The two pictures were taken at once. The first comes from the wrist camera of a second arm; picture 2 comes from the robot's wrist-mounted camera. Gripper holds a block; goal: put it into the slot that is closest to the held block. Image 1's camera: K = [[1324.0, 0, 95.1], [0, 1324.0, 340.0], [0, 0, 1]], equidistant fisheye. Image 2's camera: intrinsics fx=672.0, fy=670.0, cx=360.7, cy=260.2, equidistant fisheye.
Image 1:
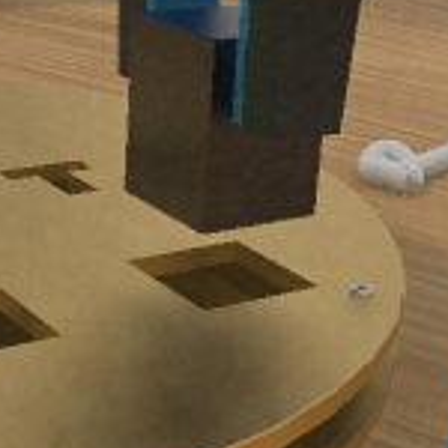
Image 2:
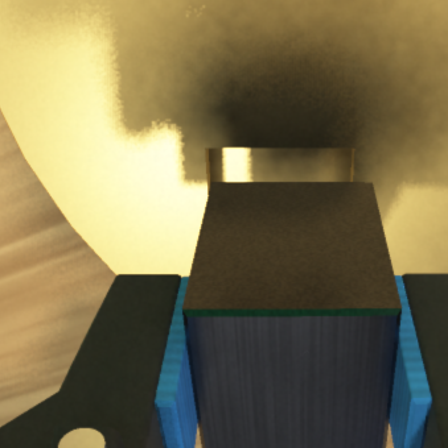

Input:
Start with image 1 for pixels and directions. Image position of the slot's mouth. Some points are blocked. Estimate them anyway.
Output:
(221, 273)

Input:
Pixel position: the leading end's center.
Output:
(218, 204)

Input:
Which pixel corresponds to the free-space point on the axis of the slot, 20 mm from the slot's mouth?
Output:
(229, 168)

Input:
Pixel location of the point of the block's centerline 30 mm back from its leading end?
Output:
(230, 41)

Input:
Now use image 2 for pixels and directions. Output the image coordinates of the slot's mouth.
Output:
(279, 213)

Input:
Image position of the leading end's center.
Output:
(291, 248)

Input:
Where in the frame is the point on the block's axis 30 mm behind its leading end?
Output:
(292, 373)

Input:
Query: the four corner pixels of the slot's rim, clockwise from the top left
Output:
(205, 148), (354, 148), (348, 273), (213, 273)

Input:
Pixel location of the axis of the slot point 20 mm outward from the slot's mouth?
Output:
(278, 276)

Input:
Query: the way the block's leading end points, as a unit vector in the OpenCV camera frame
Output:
[-0.09, -0.54, 0.84]

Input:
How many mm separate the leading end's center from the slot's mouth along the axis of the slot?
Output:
12.5 mm

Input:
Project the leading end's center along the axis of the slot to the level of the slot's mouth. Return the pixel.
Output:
(291, 212)

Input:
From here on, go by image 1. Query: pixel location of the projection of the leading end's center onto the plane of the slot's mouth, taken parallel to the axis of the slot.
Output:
(213, 269)

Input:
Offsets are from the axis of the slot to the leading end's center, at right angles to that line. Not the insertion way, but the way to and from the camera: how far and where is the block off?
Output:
1.5 mm too far from the camera

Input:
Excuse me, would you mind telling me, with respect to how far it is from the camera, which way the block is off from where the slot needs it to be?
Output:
Too far from the camera

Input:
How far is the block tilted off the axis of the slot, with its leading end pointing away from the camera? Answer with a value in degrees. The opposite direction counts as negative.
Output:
0
